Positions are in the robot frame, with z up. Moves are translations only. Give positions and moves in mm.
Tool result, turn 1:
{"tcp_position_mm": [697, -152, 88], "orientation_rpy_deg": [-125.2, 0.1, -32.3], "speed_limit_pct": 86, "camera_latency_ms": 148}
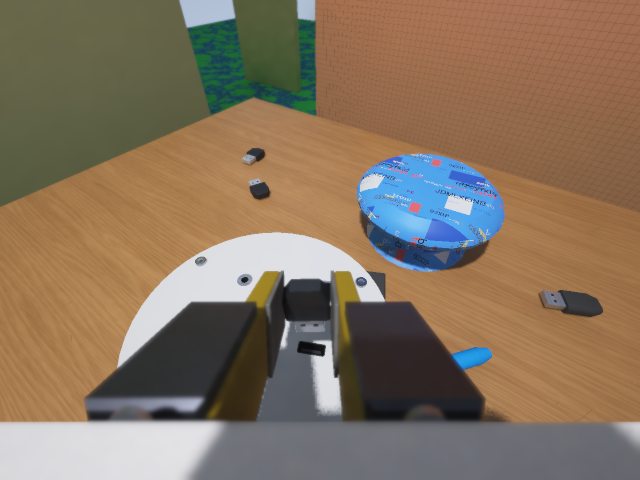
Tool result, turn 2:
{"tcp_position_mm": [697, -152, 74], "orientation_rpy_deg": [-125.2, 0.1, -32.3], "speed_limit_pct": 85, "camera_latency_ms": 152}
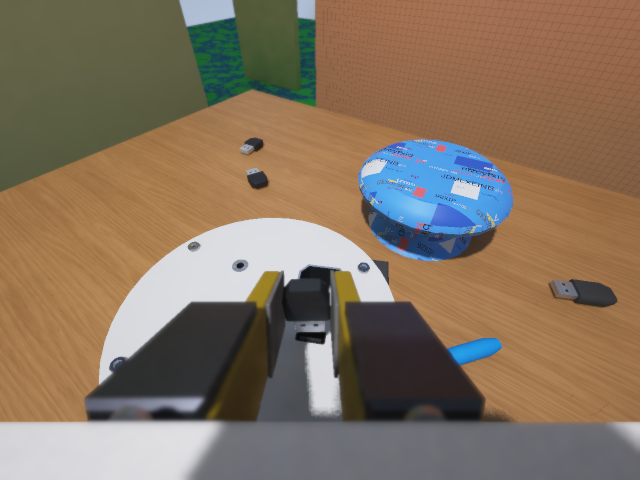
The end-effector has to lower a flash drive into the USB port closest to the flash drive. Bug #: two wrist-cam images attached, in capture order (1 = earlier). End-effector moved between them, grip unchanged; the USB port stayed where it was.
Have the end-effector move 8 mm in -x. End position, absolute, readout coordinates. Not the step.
[689, -152, 74]
